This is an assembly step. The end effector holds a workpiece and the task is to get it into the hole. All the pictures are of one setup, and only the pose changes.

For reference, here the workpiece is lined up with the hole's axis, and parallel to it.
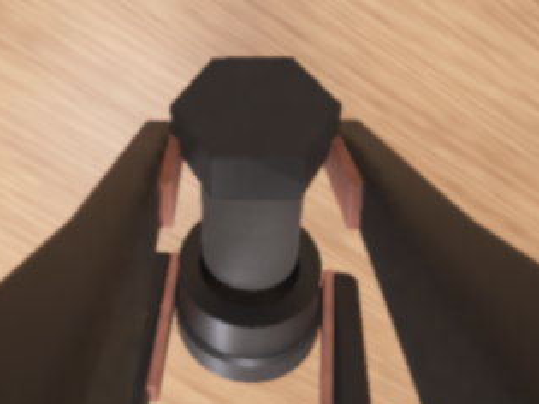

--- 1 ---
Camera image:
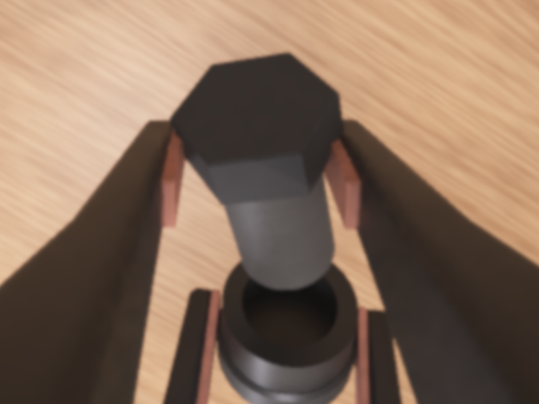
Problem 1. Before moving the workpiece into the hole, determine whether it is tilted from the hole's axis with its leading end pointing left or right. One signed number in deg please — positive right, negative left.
+11
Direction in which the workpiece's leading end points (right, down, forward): [0.25, 0.72, 0.65]

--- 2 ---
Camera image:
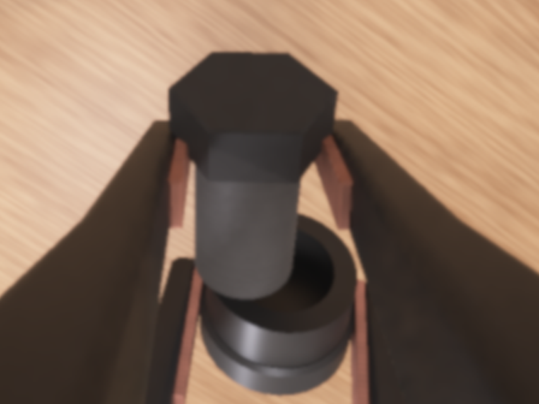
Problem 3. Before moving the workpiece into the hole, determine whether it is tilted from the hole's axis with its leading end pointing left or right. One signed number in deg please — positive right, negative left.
+1
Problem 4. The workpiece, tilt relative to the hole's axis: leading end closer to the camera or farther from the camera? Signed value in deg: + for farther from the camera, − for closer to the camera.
-6
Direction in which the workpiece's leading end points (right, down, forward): [0.01, 0.83, 0.55]

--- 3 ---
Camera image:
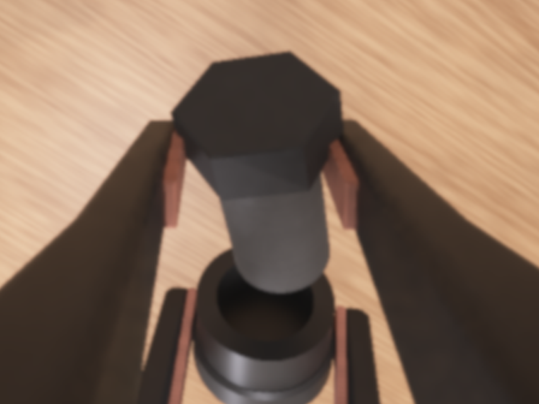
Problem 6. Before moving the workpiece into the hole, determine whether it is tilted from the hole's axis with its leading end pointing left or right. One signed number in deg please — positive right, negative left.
+9
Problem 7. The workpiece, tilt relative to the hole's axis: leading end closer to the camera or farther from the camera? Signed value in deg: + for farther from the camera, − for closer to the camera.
+2
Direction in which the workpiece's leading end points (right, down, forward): [0.21, 0.75, 0.62]

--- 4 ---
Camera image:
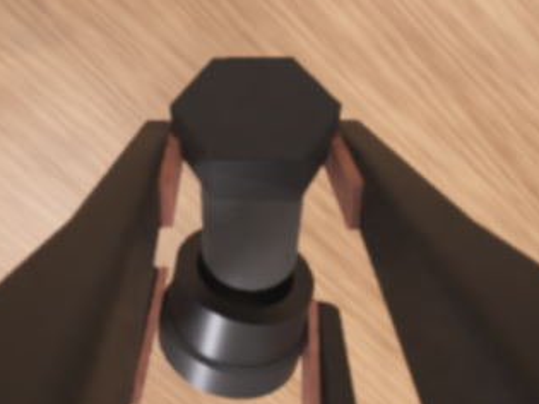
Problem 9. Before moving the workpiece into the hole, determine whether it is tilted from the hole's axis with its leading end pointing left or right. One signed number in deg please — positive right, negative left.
+7
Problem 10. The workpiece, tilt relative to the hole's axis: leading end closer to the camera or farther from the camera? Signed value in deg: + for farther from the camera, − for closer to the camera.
+15
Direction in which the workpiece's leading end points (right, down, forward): [0.05, 0.73, 0.68]

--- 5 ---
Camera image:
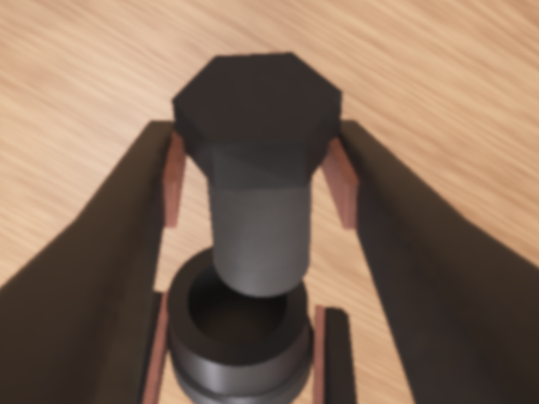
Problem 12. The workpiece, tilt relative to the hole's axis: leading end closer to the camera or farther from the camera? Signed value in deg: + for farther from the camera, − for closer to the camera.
-4
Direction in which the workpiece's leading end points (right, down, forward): [0.10, 0.80, 0.60]

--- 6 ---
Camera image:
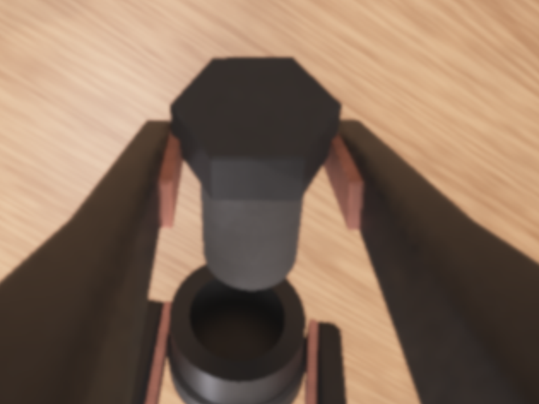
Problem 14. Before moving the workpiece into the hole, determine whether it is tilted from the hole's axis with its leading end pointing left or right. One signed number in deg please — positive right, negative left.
0
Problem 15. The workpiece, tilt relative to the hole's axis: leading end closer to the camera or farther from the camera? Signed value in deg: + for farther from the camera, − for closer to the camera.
0
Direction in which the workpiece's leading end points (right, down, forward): [0.05, 0.73, 0.68]

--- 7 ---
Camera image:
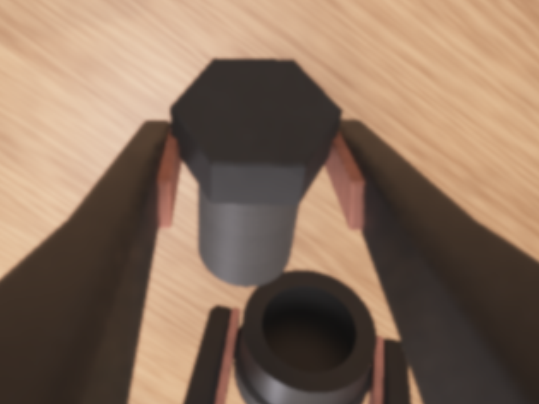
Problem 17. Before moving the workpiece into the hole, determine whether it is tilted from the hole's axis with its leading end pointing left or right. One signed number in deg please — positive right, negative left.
0
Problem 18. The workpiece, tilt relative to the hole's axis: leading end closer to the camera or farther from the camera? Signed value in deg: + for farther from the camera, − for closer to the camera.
+2
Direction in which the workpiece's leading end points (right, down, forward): [0.03, 0.71, 0.71]
